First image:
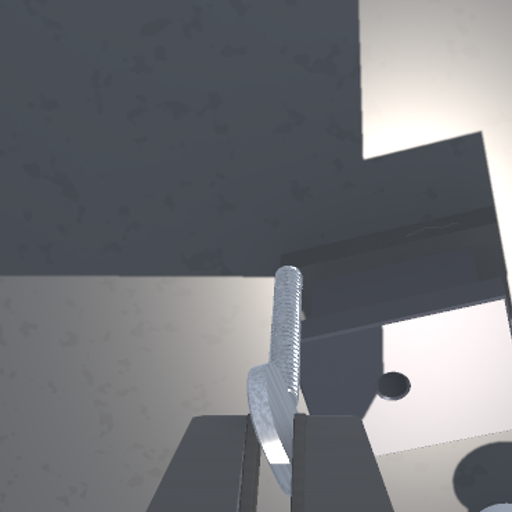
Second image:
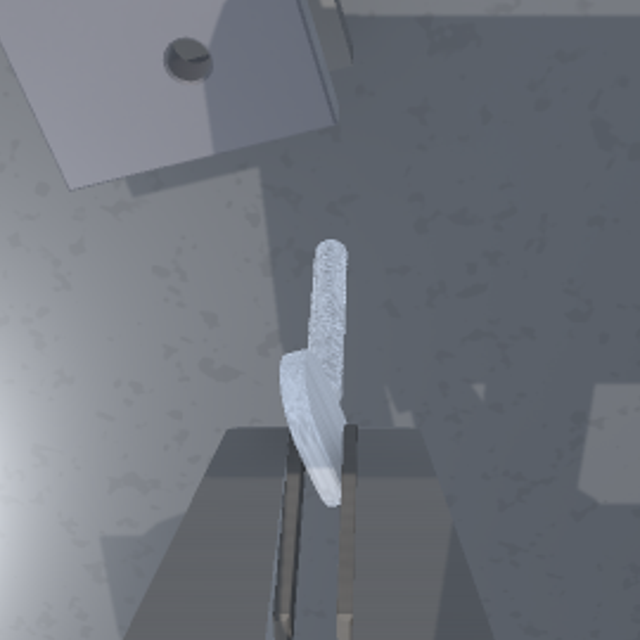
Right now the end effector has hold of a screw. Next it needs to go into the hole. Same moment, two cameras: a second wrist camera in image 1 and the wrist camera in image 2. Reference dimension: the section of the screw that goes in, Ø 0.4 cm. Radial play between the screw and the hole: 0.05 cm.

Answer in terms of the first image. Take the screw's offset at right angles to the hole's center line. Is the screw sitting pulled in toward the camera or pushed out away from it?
Pulled in toward the camera, 22.9 mm.

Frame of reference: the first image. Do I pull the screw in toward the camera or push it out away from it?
Push it out away from the camera, 22.9 mm.

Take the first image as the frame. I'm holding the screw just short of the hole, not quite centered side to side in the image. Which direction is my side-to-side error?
Leftward.
